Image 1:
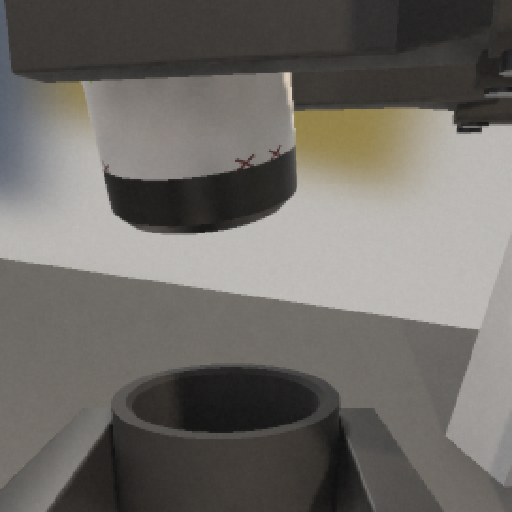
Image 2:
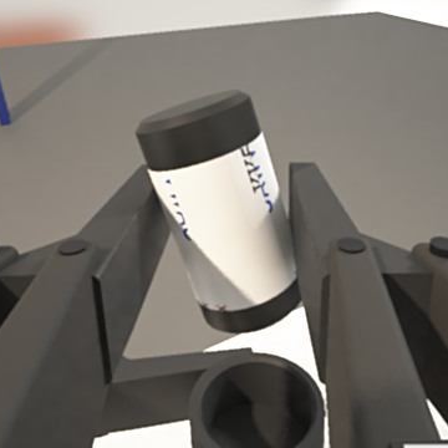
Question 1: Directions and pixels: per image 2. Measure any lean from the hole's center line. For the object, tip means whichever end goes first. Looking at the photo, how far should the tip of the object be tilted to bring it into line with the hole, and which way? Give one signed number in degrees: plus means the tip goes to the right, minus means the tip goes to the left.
-16°
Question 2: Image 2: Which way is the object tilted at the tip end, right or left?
Right
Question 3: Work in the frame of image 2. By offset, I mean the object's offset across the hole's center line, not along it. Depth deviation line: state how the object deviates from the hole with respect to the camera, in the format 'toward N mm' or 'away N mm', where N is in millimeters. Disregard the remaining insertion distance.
away 2.8 mm
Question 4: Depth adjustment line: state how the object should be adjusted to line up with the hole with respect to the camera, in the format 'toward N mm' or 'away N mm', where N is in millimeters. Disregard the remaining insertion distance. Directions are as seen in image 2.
toward 2.8 mm
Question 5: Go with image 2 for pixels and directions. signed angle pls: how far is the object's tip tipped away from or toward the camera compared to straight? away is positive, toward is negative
-2°
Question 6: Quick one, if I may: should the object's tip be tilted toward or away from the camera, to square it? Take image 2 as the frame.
Away
